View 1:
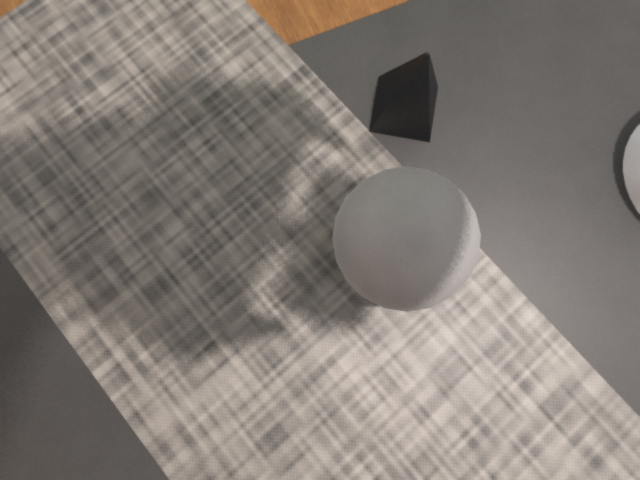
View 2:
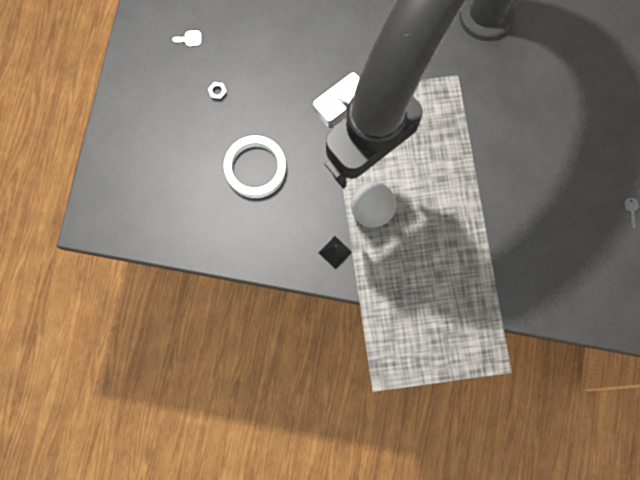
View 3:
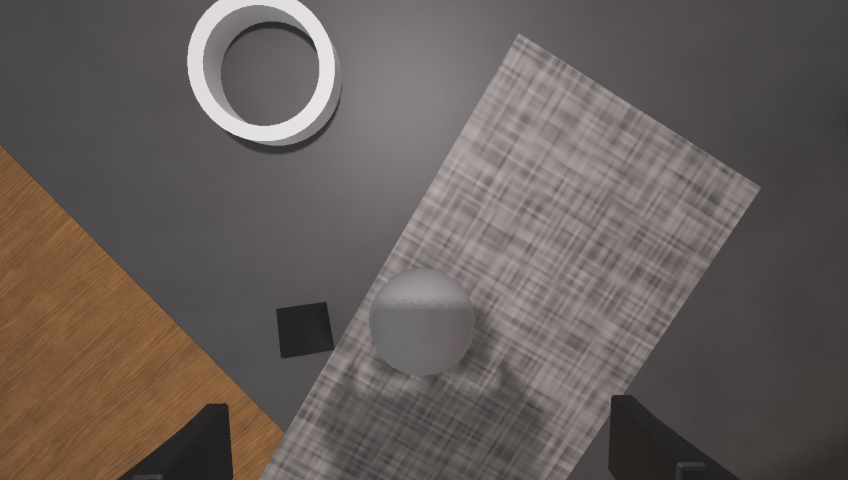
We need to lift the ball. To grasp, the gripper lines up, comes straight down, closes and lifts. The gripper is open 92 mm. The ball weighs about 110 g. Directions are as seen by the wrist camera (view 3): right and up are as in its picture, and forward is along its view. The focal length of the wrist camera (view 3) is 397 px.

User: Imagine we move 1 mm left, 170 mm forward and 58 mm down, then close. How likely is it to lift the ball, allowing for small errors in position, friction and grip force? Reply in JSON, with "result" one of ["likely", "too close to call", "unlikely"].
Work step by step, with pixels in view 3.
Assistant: Open fingertips: [353, 398] and [490, 396]
Their height above the table: 43 mm
Way in: clear.
Between the pads: nothing. They close 8 mm to the side of it.
Answer: {"result": "unlikely"}
